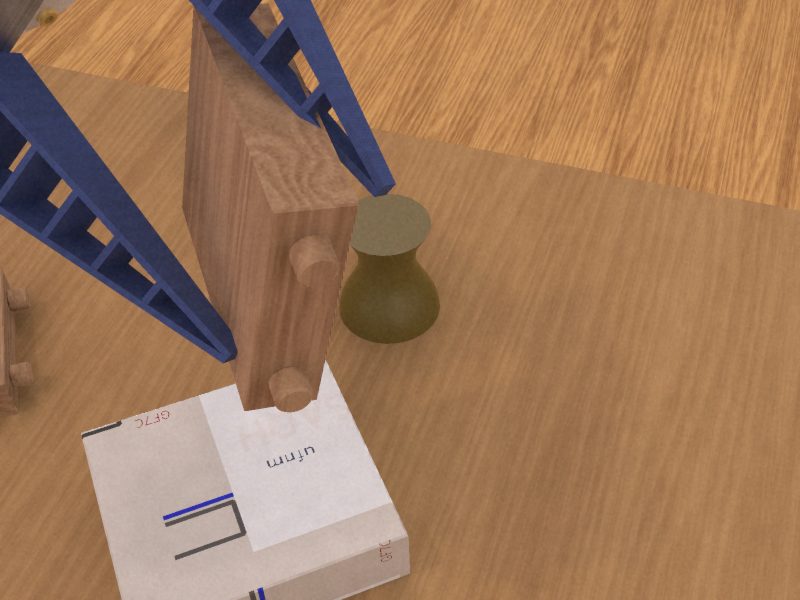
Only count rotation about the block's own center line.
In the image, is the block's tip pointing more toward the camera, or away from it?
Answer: toward

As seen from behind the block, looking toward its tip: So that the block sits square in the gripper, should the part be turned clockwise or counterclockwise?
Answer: counterclockwise
